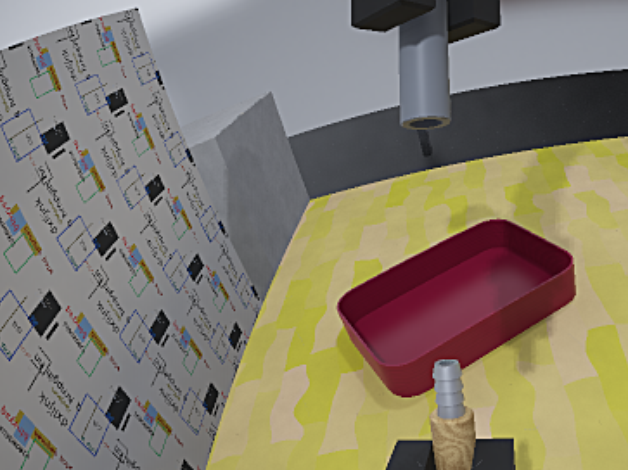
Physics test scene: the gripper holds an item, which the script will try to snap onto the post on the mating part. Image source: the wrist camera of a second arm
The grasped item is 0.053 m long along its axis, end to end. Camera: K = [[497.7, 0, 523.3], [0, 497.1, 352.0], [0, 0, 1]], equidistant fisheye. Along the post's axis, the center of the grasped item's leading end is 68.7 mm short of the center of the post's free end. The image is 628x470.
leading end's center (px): [425, 123]
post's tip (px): [446, 362]
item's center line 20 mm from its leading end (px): [423, 58]
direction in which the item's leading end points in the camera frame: [0.06, 0.97, 0.22]
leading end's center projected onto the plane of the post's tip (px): [442, 361]
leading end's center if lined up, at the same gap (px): [430, 122]
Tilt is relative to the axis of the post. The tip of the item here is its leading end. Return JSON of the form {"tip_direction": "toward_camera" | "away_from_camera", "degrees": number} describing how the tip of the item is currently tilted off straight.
{"tip_direction": "toward_camera", "degrees": 5}
